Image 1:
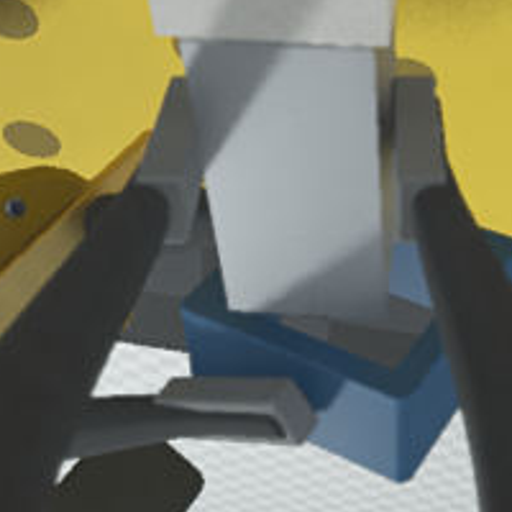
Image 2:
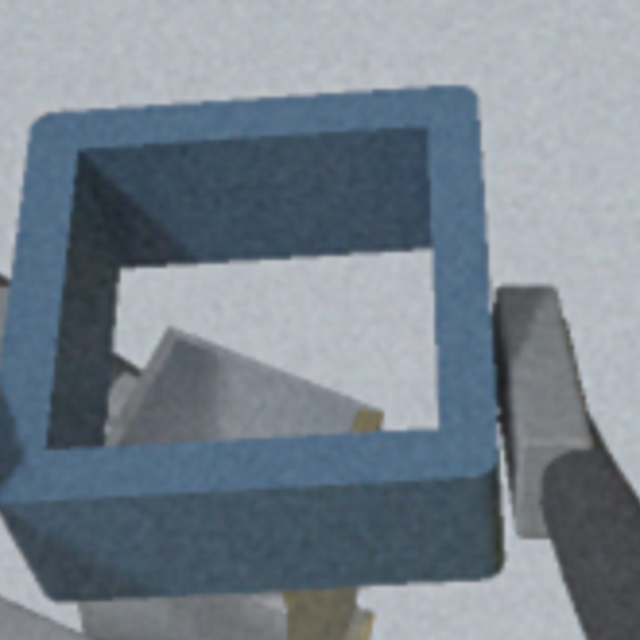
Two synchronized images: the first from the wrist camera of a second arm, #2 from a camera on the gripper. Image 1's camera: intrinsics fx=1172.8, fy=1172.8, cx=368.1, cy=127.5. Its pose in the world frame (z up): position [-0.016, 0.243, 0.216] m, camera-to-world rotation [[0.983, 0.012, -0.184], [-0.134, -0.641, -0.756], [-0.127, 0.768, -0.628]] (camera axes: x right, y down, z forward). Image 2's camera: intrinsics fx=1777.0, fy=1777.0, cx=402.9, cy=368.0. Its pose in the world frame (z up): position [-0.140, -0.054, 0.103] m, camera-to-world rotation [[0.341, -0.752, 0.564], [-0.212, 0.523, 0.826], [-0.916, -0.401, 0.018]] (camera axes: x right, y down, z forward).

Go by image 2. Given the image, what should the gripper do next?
Swing the held workpiece's back end 8.8° to the right and 3.9° nearer to the camera, pivoting on its leading end. Turn it 23.2° clockwise, as seen from its back end. Shift the held workpiece 5 mm to the left and 4 mm nearer to the camera. Then guide it straight on.

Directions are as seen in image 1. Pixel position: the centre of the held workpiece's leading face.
(355, 271)

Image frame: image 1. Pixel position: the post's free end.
(318, 263)

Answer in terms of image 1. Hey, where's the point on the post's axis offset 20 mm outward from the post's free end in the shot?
(326, 339)

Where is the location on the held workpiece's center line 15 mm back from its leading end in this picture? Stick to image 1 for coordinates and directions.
(357, 339)

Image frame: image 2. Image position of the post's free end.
(225, 454)

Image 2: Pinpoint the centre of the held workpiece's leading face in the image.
(276, 395)

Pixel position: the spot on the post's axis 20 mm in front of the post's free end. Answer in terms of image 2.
(223, 346)

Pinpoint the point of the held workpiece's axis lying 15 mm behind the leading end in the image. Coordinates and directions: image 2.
(252, 301)

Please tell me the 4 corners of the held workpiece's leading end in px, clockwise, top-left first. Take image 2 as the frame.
(77, 235), (485, 208), (506, 581), (39, 605)

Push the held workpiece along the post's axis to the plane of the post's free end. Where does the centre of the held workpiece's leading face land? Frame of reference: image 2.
(275, 420)

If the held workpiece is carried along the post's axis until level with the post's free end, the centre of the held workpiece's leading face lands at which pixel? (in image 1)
(354, 251)

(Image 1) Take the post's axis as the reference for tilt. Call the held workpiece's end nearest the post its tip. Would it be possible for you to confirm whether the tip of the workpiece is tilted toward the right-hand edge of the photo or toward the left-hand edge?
It is tilted toward the right-hand edge.
